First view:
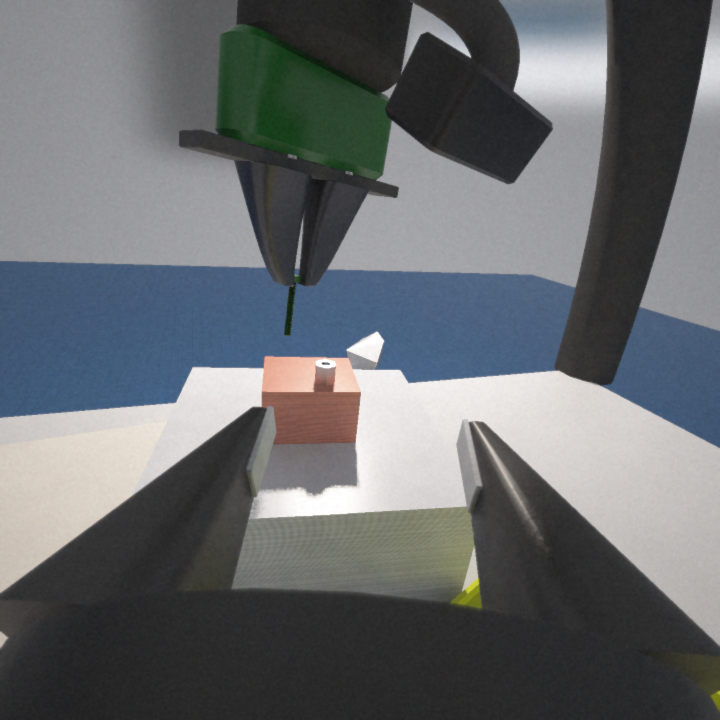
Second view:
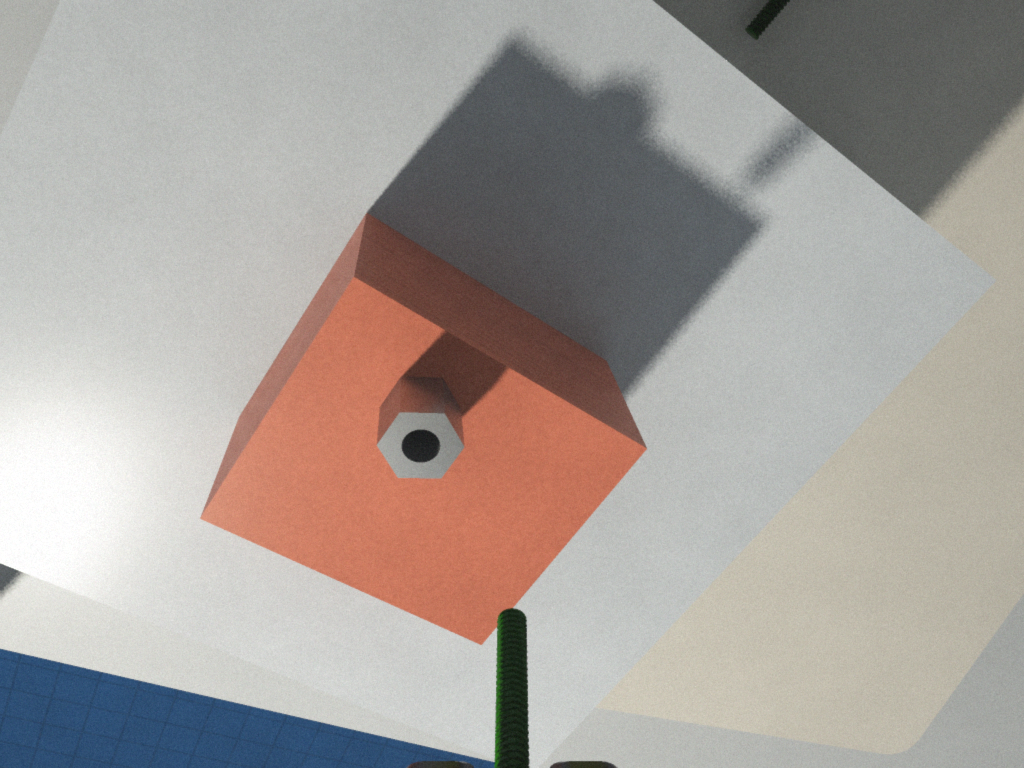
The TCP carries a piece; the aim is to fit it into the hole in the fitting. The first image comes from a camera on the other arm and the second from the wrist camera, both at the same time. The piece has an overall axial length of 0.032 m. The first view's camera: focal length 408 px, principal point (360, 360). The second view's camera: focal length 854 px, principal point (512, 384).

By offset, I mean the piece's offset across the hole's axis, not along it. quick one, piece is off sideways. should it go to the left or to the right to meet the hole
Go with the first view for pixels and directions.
to the right

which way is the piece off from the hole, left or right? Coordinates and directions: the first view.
left

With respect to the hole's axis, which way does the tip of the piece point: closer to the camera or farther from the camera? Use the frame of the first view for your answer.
closer

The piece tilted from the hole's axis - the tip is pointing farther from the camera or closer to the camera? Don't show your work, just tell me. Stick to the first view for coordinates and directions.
closer

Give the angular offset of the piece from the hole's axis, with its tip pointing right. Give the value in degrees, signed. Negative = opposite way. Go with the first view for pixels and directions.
-4

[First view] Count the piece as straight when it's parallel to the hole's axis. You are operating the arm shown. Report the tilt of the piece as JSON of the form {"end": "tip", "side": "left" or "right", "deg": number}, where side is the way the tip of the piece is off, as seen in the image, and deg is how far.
{"end": "tip", "side": "left", "deg": 4}

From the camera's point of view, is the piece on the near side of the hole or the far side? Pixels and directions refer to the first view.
The far side.

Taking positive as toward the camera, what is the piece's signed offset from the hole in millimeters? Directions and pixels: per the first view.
-9 mm
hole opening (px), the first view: (325, 363)
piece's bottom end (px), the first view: (287, 334)
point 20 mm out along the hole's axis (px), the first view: (328, 328)
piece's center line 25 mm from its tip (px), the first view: (292, 289)
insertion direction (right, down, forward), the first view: [-0.09, 0.92, 0.38]
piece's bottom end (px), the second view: (511, 618)
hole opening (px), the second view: (420, 446)
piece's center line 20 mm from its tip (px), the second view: (511, 741)
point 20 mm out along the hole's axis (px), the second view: (421, 536)
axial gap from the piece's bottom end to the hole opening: 12 mm
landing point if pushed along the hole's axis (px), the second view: (503, 561)
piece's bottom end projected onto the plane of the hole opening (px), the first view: (286, 355)
